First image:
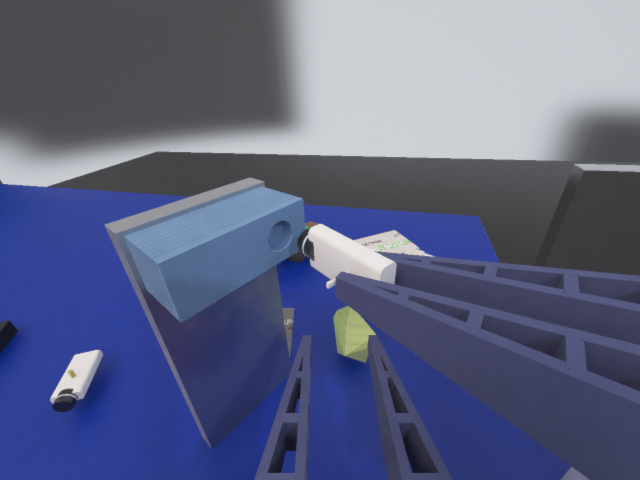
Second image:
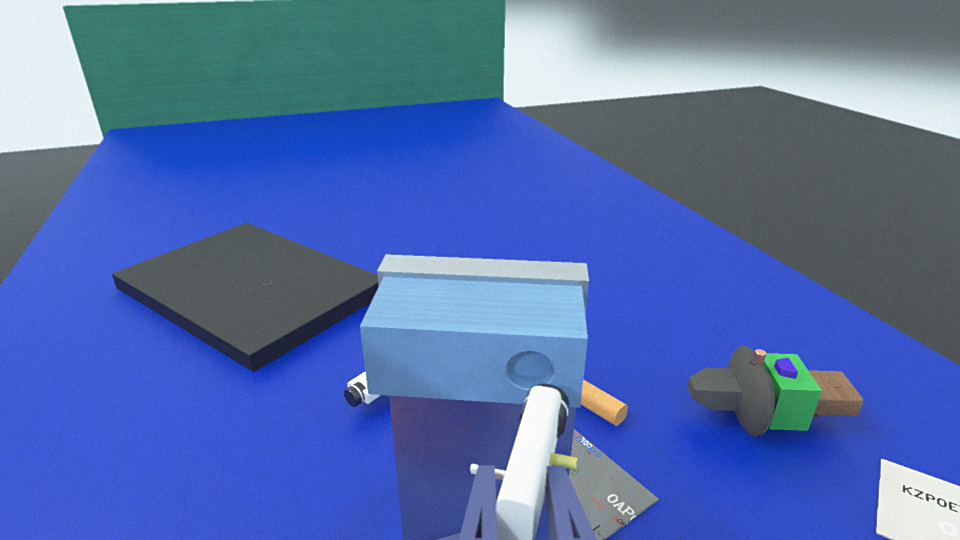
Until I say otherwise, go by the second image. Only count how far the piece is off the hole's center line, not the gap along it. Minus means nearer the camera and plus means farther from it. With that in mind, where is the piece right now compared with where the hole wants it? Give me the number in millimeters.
+0.8 mm
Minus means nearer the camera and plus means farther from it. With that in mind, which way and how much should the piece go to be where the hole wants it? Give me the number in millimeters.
-0.8 mm
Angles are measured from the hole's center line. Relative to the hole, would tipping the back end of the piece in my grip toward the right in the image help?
Yes
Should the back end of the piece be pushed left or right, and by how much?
Right, 10°
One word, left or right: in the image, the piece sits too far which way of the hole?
right
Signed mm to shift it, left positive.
5.1 mm
